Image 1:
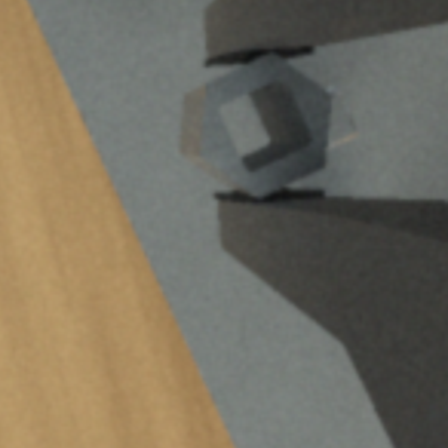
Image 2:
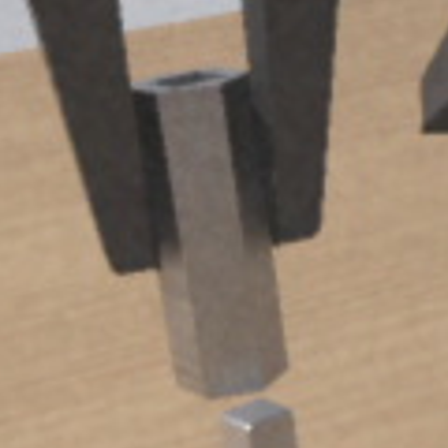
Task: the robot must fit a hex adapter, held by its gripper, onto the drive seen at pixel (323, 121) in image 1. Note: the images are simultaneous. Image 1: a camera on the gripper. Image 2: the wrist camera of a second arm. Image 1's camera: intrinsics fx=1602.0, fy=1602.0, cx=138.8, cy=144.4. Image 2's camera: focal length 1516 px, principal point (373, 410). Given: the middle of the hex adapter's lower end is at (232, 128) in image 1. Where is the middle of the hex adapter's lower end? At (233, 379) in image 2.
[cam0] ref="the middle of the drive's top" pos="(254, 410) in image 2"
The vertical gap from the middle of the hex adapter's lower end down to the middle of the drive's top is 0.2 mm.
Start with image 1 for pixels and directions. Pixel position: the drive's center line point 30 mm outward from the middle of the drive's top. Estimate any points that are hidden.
(370, 117)
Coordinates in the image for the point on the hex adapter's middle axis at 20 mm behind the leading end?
(249, 126)
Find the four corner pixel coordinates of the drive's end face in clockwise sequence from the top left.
(291, 109), (335, 88), (355, 132), (311, 153)
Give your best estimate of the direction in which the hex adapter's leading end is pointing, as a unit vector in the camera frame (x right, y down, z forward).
[-0.03, 0.00, 1.00]
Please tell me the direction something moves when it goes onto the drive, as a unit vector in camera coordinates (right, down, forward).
[-0.03, 0.00, 1.00]
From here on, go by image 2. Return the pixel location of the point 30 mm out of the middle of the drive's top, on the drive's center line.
(214, 144)
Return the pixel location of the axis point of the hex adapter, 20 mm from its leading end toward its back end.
(207, 214)
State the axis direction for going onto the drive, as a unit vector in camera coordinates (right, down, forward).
[0.11, 0.92, 0.38]
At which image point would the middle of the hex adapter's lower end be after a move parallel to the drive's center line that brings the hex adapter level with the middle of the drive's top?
(233, 380)
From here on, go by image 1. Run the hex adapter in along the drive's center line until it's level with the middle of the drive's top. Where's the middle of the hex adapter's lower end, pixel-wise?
(231, 128)
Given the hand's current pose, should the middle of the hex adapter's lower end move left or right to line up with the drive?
right
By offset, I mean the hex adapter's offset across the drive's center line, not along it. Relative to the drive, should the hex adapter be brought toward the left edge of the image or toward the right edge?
It should be brought toward the right edge.
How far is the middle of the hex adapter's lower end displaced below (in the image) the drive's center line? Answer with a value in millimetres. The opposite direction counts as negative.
0.9
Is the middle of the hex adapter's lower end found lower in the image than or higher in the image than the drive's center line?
lower
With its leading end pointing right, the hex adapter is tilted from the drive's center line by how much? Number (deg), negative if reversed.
0
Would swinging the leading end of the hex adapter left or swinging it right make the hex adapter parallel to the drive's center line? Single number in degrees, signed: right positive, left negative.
0
